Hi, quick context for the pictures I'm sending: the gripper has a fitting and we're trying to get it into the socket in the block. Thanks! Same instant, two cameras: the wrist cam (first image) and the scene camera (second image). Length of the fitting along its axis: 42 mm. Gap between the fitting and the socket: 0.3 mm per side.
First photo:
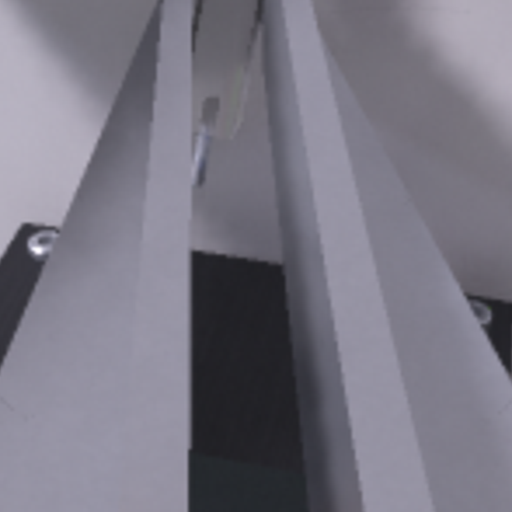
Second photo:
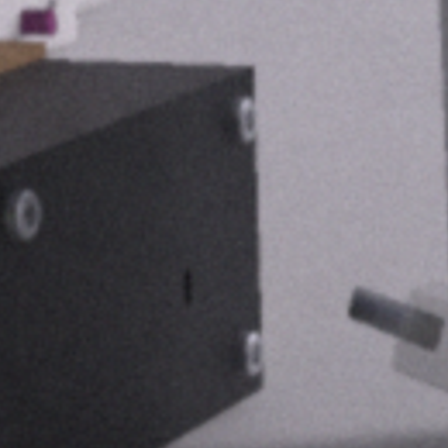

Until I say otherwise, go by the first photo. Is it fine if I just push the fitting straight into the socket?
Not yet. Swing the fitting's back end 9 degrees to the left and 14 degrees nearer to the camera, pivoting on its tip. Turn it 2 degrees clockwise, as seen from its back end. Shift the fitting 7.4 mm to the left and 3.3 mm further from the camera. Then push it straight in.
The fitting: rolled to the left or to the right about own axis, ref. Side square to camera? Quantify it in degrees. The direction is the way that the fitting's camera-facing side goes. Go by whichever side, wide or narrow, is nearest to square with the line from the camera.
Unclear from this view: somewhere between 36 degrees left and 7 degrees right. I'd look again from closer, or from another side.
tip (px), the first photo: (196, 181)
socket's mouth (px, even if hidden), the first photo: (134, 317)
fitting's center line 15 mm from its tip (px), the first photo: (219, 62)
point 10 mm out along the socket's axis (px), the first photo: (135, 253)
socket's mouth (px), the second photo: (187, 286)
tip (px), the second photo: (353, 301)
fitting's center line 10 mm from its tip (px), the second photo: (435, 334)
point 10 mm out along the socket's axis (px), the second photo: (270, 292)
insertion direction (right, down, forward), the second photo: [-0.90, -0.04, 0.44]
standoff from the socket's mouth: 22.8 mm
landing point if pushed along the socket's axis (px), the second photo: (158, 289)
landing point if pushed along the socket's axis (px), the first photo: (191, 334)
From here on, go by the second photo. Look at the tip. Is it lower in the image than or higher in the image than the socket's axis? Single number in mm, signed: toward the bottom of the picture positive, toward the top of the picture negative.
0.5
